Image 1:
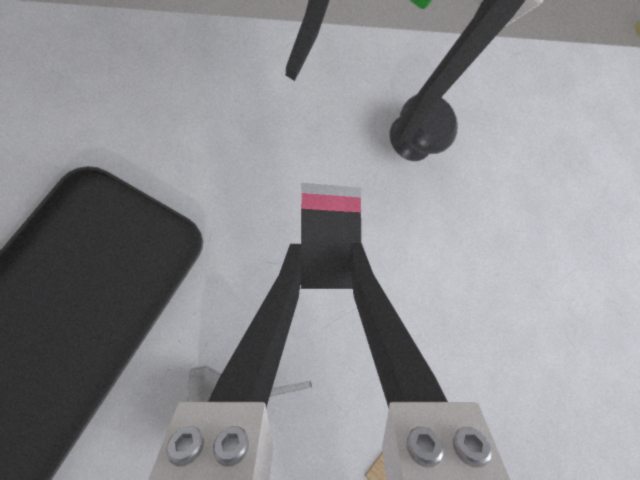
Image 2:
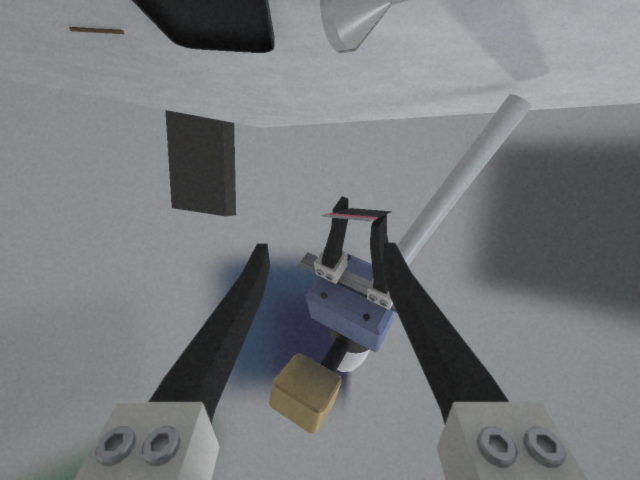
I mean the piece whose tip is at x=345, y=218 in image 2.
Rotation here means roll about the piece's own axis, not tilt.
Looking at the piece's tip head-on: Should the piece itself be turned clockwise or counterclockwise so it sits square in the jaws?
clockwise
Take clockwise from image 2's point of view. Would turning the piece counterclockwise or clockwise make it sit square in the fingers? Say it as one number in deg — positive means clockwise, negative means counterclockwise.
16
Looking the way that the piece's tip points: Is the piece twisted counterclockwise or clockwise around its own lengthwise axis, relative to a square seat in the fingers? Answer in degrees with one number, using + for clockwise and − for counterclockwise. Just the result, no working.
16
